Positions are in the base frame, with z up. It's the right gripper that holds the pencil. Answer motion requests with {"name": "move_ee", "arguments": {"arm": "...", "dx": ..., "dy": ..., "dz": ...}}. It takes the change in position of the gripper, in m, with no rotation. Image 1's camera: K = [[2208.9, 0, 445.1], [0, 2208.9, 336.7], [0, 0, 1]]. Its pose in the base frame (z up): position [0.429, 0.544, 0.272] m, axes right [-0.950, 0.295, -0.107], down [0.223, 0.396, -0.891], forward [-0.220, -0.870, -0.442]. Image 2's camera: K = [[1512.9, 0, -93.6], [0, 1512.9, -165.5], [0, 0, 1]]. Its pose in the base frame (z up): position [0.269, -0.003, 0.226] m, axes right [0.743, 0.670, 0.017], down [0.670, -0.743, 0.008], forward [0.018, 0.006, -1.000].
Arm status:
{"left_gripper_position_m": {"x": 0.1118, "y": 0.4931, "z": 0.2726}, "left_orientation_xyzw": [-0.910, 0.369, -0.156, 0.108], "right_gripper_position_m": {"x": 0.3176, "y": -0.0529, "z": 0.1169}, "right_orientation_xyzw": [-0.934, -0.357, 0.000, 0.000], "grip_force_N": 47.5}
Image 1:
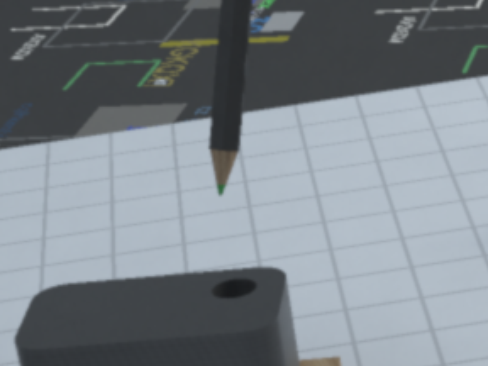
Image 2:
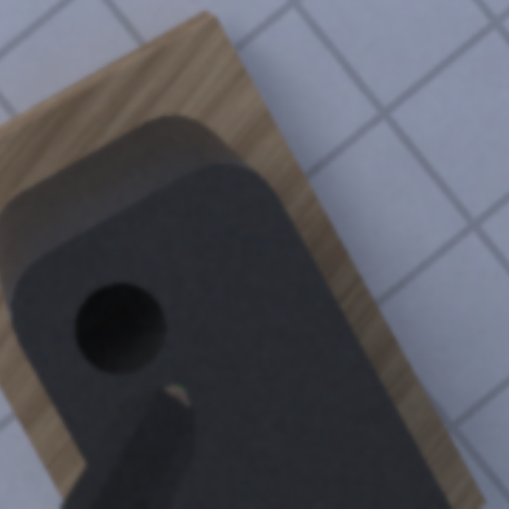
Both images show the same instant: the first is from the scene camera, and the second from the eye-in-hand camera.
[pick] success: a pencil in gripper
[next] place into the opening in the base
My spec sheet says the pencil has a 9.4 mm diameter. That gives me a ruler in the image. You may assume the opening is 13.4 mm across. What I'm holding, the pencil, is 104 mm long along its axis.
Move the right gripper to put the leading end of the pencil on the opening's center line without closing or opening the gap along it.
{"name": "move_ee", "arguments": {"arm": "right", "dx": -0.0001, "dy": -0.0038, "dz": 0.0000}}
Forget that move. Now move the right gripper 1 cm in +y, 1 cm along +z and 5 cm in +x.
{"name": "move_ee", "arguments": {"arm": "right", "dx": 0.0500, "dy": 0.0100, "dz": 0.0100}}
